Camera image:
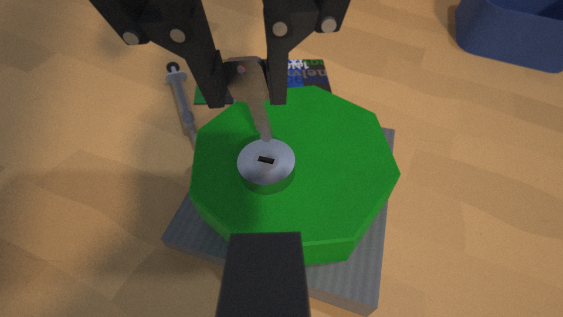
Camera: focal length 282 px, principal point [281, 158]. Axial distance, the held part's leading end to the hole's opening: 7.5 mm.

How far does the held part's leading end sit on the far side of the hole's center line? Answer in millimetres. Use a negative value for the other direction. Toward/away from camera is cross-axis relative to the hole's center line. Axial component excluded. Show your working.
Leading end at [267, 140], hole at [266, 160]
Gap along the axis ≈ 7.5 mm
Pushed straight in, it lands at [268, 149]
Its miss has a component of 9.9 px to the far side
Scale that way ≈ 1.49 px/mm
Offset = 9.9 / 1.49 = 6.6 mm
So: 6.6
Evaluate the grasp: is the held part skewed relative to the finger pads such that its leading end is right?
yes
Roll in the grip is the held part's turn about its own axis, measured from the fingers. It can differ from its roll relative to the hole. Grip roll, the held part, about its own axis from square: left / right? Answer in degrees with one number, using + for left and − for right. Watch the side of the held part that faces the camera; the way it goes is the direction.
21
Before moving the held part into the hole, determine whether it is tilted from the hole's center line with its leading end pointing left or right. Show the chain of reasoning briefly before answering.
Leading end at [267, 140]
30 mm back along its center line: [250, 88]
If it were straight, that would be at [261, 93]
The difference has a component of 10.5 px left
At about 2.32 px/mm, that's 10.5 / 2.32 = 4.5 mm
Its tail end leans asin(4.5 / 30) = 9° that way, so its leading end points right
So: right
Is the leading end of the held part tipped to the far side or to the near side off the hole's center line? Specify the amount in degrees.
11° to the near side
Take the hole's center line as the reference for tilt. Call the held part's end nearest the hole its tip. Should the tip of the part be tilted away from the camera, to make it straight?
Yes
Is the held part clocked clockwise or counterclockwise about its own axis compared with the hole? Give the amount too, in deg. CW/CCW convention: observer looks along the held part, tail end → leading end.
2° clockwise
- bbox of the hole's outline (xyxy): [257, 155, 274, 164]
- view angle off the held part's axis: 53°
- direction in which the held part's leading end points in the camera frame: [0.22, 0.72, 0.66]
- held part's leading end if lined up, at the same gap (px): [264, 150]
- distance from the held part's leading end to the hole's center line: 7.0 mm
